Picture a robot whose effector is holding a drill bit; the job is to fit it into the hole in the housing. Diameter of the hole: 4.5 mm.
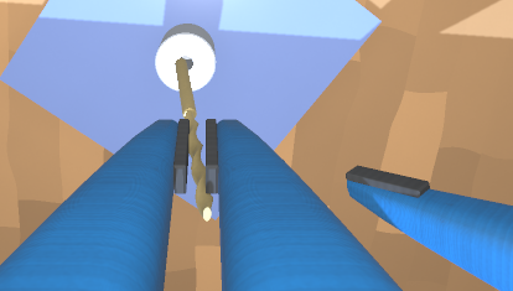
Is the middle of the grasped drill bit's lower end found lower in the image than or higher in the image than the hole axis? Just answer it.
Higher
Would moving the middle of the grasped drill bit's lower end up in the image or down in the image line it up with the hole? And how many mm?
0.9 mm down
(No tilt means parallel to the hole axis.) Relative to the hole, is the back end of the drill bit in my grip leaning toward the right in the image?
Yes
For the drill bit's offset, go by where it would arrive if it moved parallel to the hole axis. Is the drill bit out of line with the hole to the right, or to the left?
left
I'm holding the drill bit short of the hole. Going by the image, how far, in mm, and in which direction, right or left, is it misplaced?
1.2 mm, left
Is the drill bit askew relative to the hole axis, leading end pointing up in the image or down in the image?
Up
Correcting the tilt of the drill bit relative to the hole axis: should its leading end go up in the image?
No
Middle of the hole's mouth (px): [185, 63]
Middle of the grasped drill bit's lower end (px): [180, 63]
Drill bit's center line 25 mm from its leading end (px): [188, 110]
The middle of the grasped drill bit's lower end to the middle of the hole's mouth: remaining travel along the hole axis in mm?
Unclear when looking along the axis: roughly 1 to 16 mm. A look from the side would settle it.
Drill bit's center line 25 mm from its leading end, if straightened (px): [176, 87]
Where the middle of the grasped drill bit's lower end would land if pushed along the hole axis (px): [181, 60]
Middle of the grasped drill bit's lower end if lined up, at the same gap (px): [185, 66]
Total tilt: 15°
